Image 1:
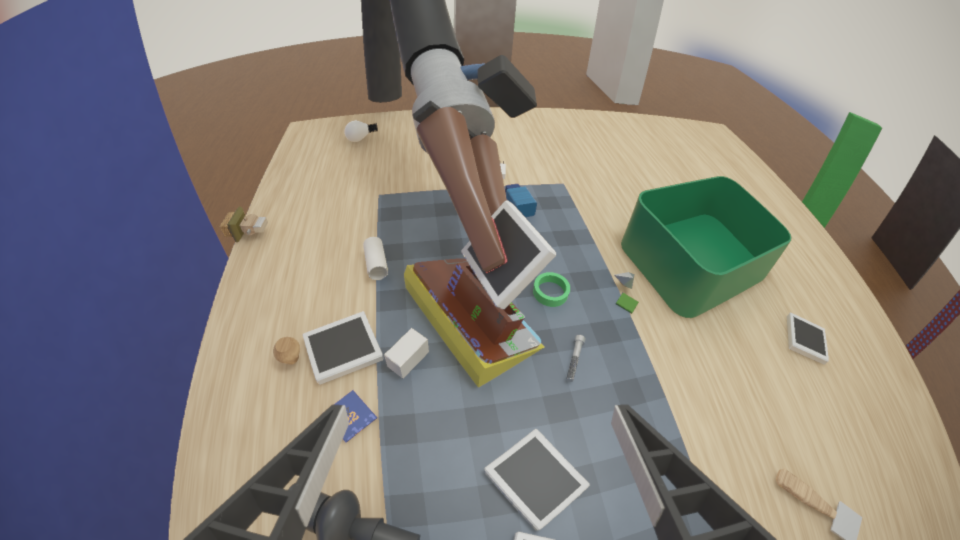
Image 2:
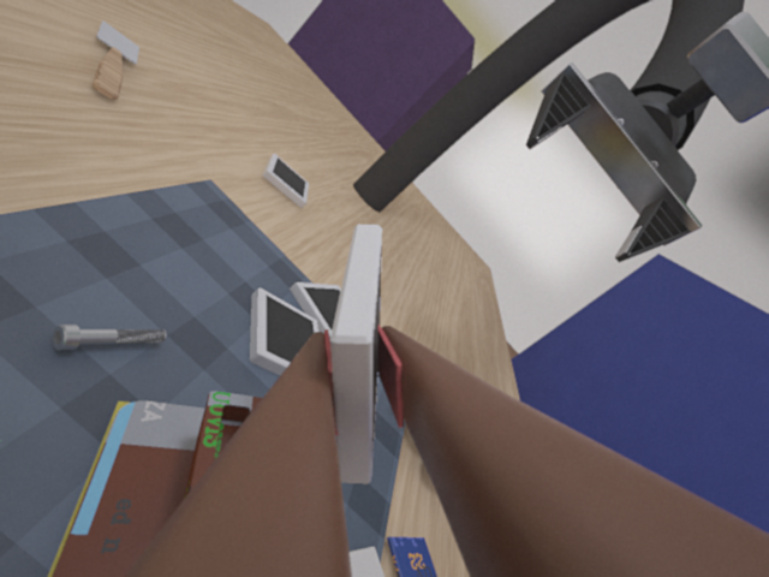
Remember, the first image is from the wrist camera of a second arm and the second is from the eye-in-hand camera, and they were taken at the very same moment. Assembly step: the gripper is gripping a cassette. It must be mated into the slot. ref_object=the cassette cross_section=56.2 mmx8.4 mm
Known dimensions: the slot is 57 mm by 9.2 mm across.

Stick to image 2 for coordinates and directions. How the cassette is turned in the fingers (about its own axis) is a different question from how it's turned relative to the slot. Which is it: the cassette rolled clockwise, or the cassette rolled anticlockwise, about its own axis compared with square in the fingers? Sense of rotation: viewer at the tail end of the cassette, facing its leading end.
Clockwise
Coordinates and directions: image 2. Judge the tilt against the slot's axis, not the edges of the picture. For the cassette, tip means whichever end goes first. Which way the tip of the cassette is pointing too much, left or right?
It points too much to the right.
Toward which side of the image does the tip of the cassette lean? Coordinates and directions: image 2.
Right
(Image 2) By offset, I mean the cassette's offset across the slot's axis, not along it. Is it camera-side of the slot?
No.
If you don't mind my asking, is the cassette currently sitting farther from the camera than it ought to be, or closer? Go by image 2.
farther
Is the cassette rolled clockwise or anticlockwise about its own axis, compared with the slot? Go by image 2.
Clockwise
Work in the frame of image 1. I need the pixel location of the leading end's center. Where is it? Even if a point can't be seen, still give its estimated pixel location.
(480, 278)
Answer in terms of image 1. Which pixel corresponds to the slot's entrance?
(490, 289)
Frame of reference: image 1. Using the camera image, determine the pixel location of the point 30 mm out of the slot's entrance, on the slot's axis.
(506, 257)
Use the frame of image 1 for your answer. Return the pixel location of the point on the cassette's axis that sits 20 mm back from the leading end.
(501, 256)
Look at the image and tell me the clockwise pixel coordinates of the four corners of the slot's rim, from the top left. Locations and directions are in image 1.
(465, 266), (473, 265), (517, 313), (508, 315)
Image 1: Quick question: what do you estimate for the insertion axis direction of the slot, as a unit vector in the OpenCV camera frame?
[-0.38, 0.77, 0.51]
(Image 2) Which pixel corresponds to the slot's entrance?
(226, 484)
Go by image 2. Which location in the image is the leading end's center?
(362, 403)
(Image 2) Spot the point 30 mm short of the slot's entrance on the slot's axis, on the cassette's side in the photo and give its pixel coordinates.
(250, 417)
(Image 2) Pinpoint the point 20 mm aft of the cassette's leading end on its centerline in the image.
(362, 353)
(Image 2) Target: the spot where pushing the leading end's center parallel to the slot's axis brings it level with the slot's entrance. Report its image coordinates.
(336, 453)
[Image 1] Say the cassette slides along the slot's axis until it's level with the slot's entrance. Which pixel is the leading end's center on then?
(466, 307)
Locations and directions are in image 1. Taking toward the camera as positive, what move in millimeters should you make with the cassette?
-35.4 mm
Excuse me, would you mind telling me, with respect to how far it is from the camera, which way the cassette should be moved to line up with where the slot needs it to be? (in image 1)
Farther from the camera
